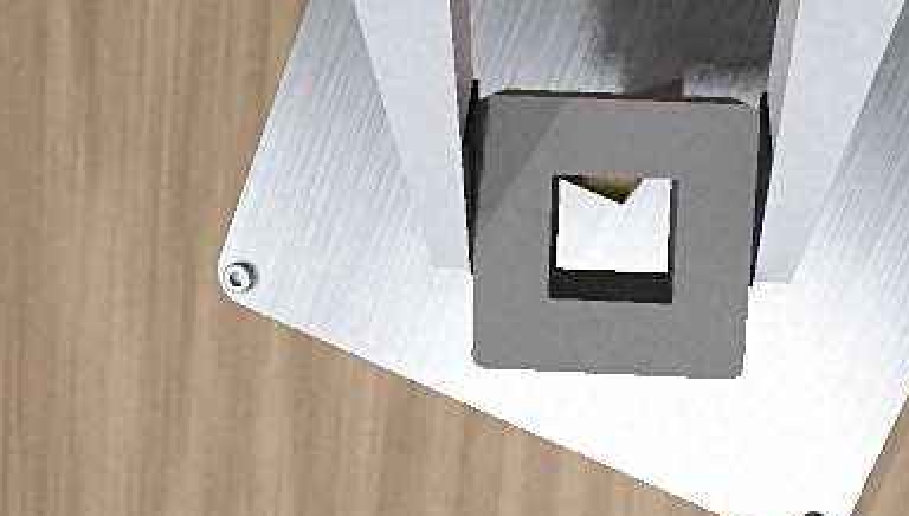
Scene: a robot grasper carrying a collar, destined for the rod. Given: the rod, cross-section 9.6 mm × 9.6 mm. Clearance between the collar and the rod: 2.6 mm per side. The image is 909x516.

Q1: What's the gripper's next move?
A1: Swing the collar's back end 6° left, pivoting on its leading end. Turn it 20° clockwise, as seen from its back end. Move the collar 7.5 mm up in the image. Then guide it straight on.
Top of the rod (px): (603, 159)
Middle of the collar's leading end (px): (613, 215)
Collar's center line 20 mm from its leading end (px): (612, 237)
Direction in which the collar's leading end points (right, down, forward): [0.04, -0.18, 0.98]
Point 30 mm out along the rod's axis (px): (573, 182)
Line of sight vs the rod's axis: 8°
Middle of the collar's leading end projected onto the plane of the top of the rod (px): (615, 214)
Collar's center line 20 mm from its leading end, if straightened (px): (595, 238)
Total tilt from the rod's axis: 6°
